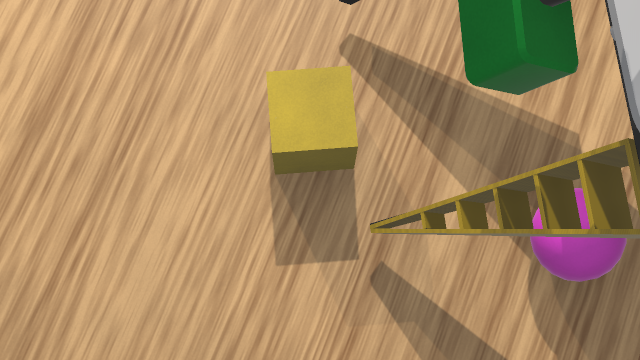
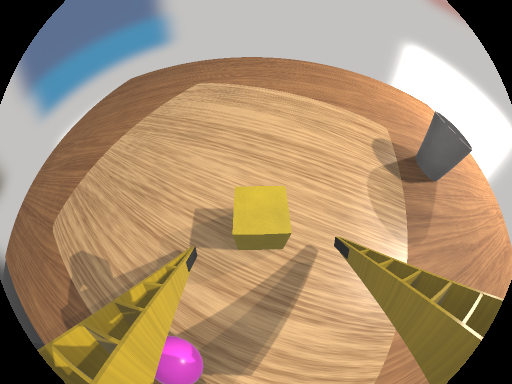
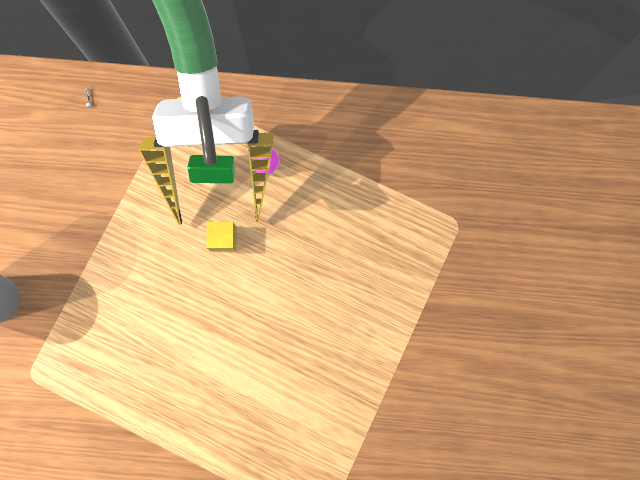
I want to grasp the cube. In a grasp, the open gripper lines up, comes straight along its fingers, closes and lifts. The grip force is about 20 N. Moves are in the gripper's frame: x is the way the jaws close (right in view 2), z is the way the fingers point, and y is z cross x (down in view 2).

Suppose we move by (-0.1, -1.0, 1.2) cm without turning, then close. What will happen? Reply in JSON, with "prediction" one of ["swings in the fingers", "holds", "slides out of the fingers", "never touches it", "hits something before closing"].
{"prediction": "holds"}

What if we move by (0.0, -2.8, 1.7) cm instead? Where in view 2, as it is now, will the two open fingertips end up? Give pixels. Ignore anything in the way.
(197, 205) and (327, 198)

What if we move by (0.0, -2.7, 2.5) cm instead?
(200, 203) and (322, 197)

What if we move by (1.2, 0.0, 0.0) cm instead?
(213, 252) and (348, 239)

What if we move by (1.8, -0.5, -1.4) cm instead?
(218, 256) and (366, 239)

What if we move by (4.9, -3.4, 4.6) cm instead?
(262, 187) and (356, 183)
